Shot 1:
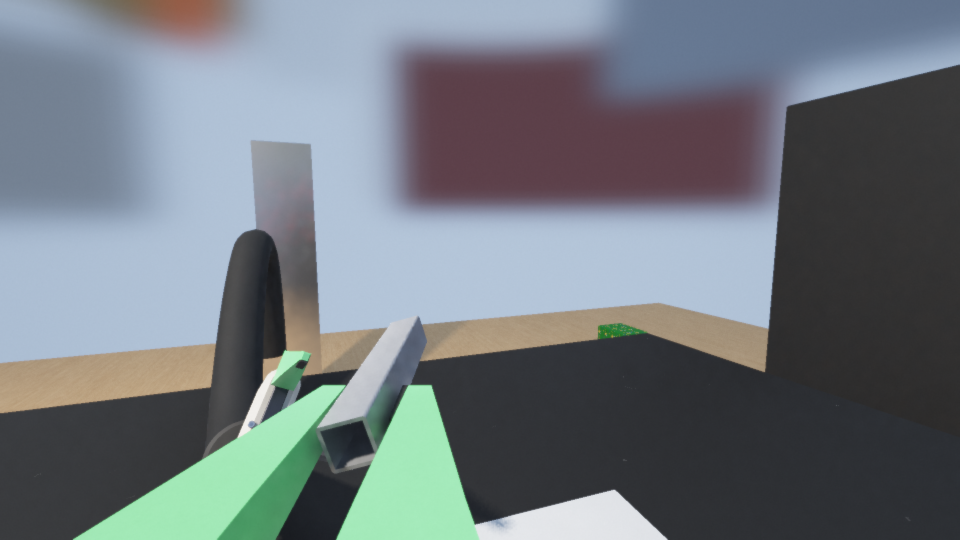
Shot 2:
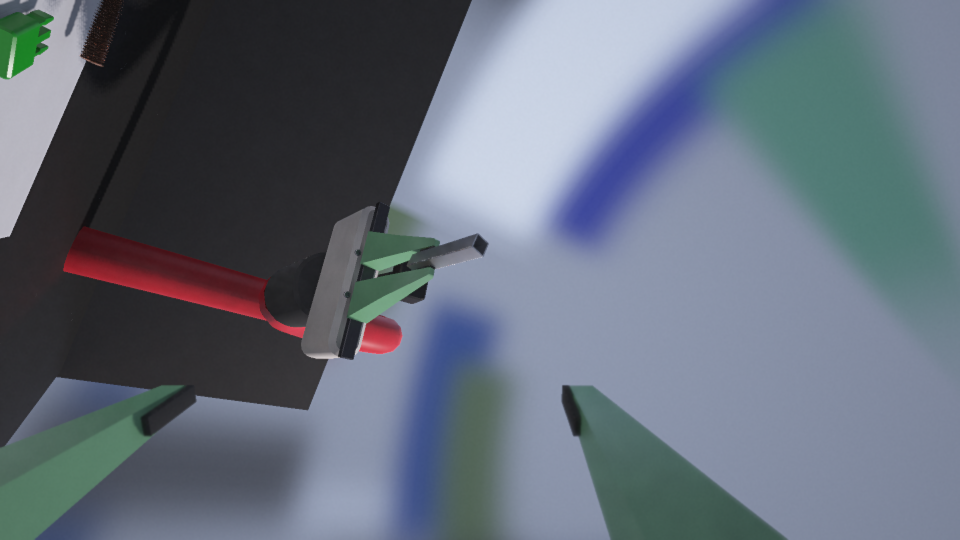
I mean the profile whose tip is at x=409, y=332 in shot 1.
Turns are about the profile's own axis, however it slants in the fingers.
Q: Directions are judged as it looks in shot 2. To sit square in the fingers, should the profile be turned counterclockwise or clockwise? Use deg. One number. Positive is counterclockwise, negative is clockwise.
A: 16
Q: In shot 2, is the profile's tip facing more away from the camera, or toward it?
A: Toward
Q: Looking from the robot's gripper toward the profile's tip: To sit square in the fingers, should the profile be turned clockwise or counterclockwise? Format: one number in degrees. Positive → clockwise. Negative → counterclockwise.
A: 16
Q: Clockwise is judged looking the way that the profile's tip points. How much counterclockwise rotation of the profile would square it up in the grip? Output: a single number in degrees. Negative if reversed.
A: -16
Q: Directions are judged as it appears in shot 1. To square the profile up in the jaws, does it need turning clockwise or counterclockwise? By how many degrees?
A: 16° clockwise
